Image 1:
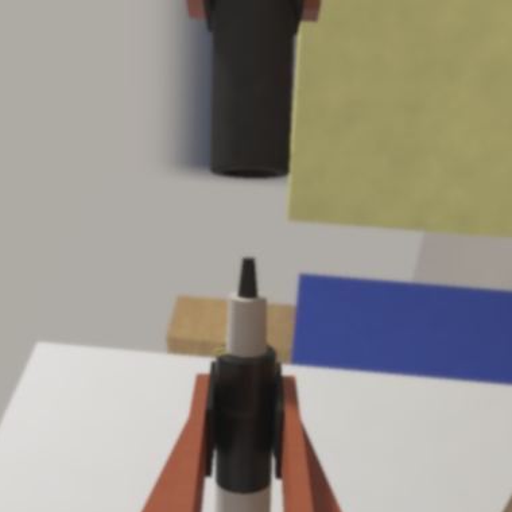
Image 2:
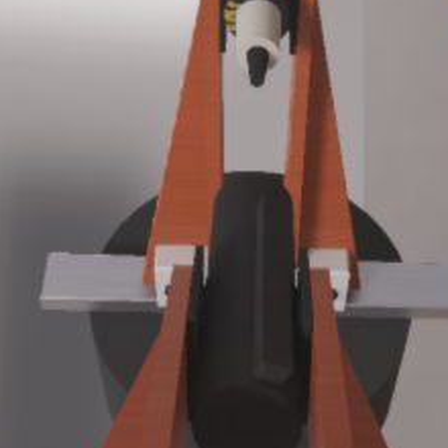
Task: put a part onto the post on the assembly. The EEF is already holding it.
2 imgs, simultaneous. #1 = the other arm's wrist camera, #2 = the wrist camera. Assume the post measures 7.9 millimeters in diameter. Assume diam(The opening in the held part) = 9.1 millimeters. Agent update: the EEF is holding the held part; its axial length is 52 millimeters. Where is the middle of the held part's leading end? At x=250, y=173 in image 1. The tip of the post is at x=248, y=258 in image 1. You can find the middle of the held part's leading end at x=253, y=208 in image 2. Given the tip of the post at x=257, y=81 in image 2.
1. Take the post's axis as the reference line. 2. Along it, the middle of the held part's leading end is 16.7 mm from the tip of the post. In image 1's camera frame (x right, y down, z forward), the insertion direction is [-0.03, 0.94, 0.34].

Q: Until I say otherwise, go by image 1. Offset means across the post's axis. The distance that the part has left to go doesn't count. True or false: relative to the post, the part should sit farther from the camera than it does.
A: True
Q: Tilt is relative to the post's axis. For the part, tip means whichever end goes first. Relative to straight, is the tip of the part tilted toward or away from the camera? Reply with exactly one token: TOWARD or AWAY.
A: TOWARD
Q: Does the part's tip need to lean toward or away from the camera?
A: It needs to lean away from the camera.
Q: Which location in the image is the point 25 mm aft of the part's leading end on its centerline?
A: x=253, y=10
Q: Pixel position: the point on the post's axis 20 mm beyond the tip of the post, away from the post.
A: x=251, y=146
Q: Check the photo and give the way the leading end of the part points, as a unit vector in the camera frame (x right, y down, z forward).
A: [-0.02, 1.00, 0.09]
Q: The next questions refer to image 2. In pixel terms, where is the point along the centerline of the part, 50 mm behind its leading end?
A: x=247, y=417
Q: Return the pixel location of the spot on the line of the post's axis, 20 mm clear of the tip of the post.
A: x=255, y=163
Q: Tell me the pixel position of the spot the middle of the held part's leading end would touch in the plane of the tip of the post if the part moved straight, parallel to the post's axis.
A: x=255, y=140
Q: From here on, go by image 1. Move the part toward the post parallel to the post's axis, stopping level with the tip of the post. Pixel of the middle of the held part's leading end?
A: x=247, y=275
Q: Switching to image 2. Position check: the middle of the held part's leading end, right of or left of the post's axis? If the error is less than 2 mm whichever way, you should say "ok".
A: ok
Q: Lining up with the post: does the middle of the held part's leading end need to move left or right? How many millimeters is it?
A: 0 mm
